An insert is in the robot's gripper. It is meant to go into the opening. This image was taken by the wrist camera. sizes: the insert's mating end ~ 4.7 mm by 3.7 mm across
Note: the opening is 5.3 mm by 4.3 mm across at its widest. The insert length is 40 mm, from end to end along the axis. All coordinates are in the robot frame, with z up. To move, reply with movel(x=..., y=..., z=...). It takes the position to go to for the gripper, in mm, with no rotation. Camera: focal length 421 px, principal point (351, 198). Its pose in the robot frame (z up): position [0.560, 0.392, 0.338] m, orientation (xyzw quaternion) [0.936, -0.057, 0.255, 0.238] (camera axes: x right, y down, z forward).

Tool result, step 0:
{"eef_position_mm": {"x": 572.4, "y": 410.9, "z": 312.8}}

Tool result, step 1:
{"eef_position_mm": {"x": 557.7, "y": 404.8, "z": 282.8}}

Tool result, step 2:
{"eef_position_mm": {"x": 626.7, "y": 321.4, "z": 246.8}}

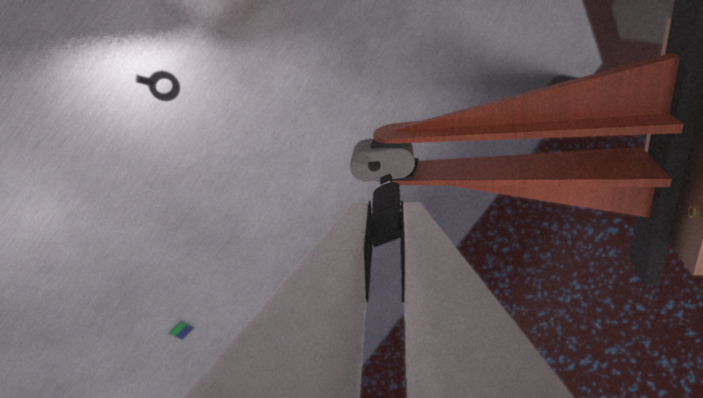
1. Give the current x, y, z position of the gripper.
{"x": 626.7, "y": 321.4, "z": 246.8}

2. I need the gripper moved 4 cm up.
movel(x=626.7, y=321.4, z=286.8)

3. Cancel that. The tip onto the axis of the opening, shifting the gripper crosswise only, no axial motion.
movel(x=622.5, y=321.4, z=243.9)
